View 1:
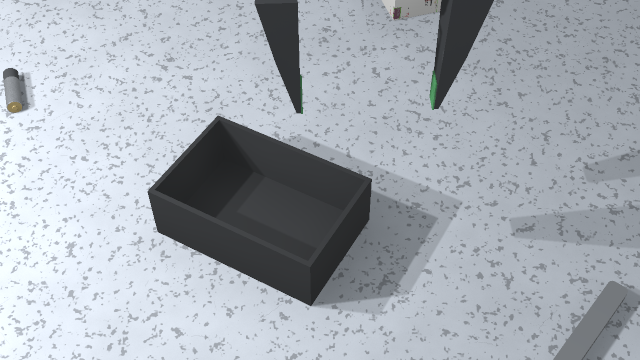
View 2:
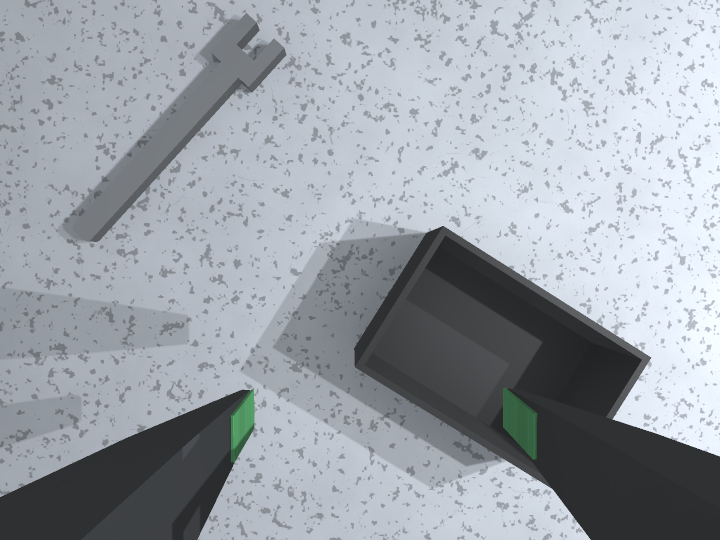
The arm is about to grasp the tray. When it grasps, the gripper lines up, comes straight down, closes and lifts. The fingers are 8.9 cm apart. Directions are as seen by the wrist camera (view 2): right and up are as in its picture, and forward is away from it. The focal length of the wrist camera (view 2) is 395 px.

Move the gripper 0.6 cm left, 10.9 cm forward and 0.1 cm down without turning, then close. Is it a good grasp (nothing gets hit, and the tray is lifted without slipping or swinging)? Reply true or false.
true

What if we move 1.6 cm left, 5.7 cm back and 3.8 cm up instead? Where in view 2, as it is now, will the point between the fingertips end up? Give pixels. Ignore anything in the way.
(317, 322)

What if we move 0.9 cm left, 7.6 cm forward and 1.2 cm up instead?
(355, 337)
